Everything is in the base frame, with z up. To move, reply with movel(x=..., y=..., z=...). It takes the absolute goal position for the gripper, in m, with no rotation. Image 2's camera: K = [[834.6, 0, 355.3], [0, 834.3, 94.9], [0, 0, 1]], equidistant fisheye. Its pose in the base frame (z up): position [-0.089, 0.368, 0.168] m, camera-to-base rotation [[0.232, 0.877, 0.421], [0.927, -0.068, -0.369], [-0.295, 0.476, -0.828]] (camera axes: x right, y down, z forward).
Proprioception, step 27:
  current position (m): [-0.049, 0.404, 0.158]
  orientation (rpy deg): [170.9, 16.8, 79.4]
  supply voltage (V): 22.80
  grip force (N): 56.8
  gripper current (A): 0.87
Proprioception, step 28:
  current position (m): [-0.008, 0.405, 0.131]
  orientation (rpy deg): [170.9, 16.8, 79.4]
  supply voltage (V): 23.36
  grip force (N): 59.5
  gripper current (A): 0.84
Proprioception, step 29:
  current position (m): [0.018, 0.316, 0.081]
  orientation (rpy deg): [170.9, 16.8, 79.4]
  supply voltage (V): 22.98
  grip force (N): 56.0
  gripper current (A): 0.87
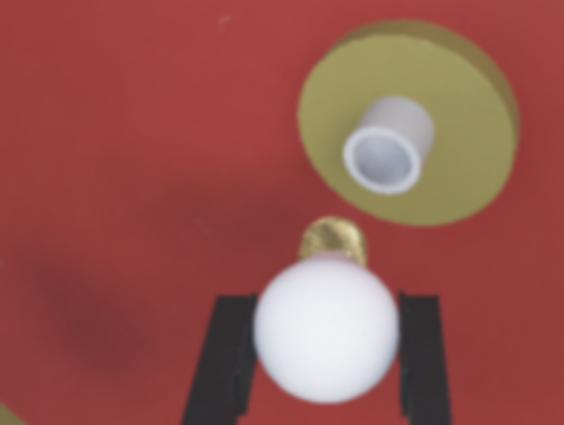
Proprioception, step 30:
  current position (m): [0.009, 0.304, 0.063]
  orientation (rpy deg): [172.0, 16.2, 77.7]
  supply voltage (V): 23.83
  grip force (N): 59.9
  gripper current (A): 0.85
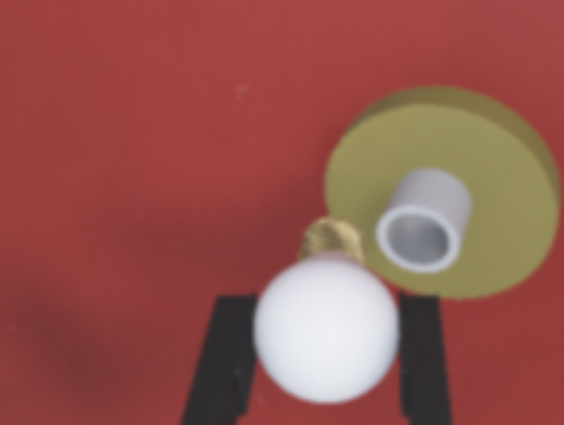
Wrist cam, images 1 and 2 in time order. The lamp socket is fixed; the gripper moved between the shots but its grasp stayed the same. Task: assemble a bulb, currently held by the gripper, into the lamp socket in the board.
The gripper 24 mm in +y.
movel(x=0.009, y=0.328, z=0.063)
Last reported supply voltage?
23.83 V
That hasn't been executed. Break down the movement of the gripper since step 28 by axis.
[0.017, -0.101, -0.068]
